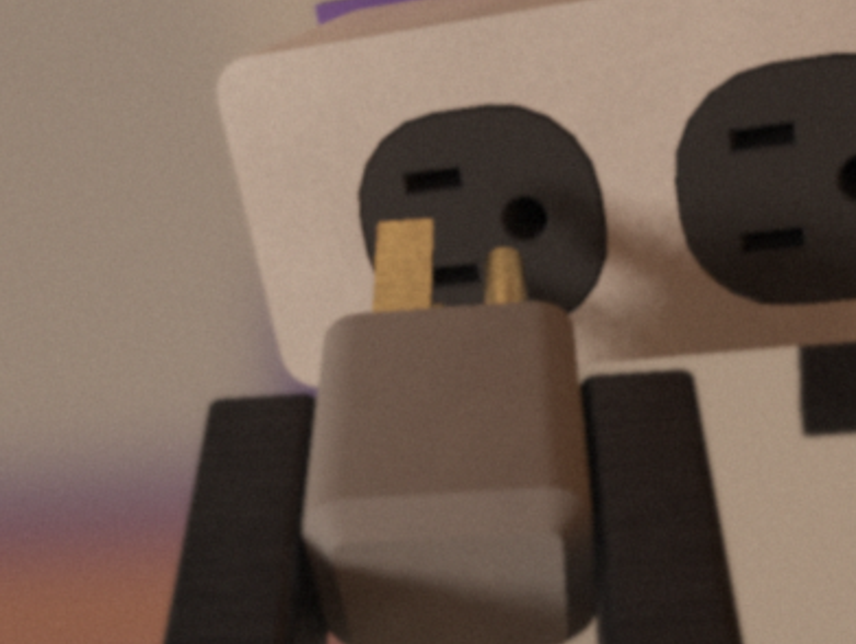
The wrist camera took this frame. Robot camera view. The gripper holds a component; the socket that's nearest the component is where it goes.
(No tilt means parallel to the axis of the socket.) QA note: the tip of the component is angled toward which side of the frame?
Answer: Left
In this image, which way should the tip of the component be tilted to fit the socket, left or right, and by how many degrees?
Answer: Right, 13.0 degrees
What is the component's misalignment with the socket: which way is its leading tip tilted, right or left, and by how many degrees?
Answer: Left, 13.0 degrees
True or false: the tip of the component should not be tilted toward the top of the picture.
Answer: True
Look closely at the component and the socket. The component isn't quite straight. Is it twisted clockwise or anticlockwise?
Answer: clockwise
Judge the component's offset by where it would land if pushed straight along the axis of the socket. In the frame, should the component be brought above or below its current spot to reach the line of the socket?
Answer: Above
